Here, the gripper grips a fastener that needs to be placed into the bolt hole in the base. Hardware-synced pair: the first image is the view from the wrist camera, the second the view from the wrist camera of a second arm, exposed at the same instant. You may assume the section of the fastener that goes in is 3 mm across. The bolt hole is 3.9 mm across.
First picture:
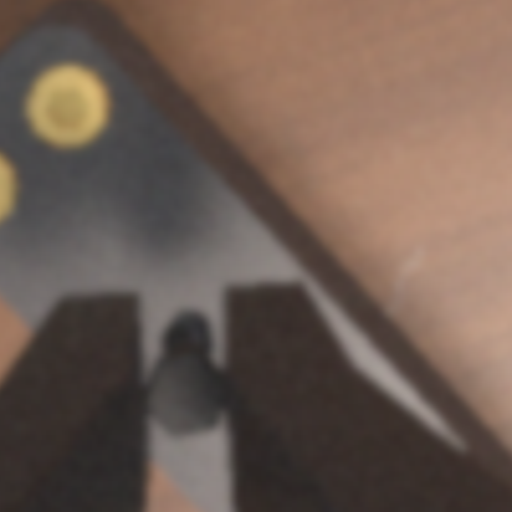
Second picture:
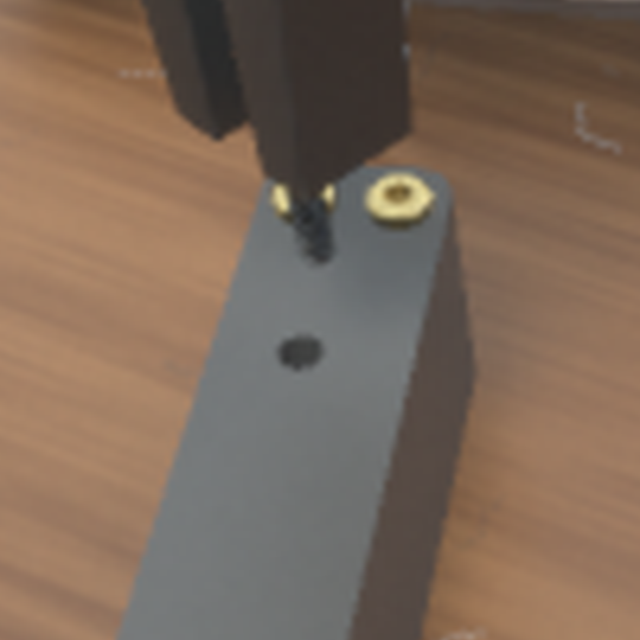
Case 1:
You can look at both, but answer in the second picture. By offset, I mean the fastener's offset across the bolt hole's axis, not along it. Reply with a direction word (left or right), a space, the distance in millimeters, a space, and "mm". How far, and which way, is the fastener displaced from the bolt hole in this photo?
right 3.1 mm

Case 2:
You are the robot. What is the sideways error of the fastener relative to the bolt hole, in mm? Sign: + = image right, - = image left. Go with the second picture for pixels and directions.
+3.1 mm

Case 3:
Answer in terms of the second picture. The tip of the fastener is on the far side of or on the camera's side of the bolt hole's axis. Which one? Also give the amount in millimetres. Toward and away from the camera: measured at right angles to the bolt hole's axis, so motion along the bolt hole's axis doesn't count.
1.3 mm to the far side

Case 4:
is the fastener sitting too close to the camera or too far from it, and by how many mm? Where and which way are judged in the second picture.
too far from the camera, 1.3 mm

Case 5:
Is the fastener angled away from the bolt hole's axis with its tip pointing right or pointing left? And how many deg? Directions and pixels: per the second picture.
0 degrees
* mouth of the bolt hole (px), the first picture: (187, 343)
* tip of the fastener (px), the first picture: (190, 329)
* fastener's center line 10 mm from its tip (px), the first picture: (188, 368)
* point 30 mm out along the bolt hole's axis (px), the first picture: (179, 473)
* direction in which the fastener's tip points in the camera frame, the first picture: [0.03, -0.14, 0.99]
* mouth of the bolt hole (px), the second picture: (300, 352)
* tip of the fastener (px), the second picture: (317, 254)
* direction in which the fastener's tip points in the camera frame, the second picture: [0.00, 0.61, 0.79]
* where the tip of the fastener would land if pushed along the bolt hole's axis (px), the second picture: (334, 335)
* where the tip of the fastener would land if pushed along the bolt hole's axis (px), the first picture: (192, 297)
